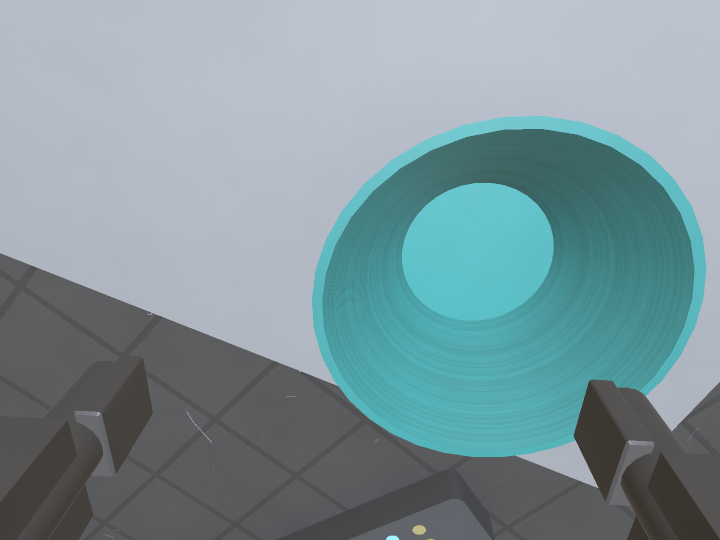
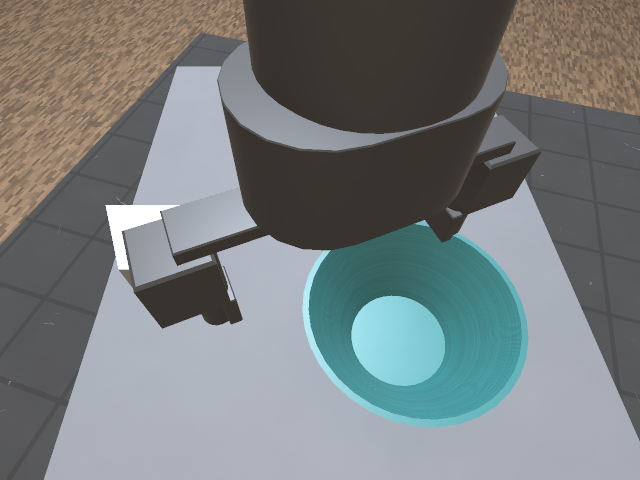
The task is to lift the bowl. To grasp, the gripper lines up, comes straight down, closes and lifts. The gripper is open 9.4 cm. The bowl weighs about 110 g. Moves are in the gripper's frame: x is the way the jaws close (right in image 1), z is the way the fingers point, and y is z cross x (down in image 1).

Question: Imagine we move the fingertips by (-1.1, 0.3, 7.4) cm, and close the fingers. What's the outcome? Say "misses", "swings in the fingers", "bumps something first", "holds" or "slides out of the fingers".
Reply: swings in the fingers
